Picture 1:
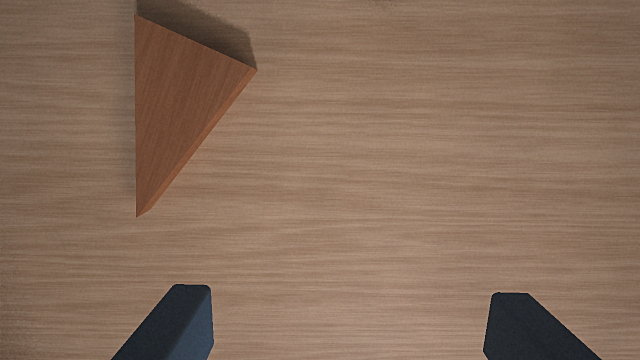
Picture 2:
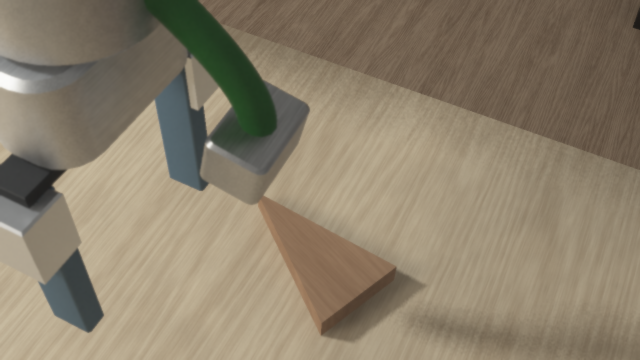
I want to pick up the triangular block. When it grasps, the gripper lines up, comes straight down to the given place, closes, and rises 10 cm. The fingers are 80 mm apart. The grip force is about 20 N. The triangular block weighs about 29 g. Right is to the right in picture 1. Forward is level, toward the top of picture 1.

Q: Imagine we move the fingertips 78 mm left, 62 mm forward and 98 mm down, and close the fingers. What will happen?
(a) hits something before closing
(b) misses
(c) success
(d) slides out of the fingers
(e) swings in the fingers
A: c

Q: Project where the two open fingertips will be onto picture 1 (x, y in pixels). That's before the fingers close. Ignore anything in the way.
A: (122, 102) and (267, 105)
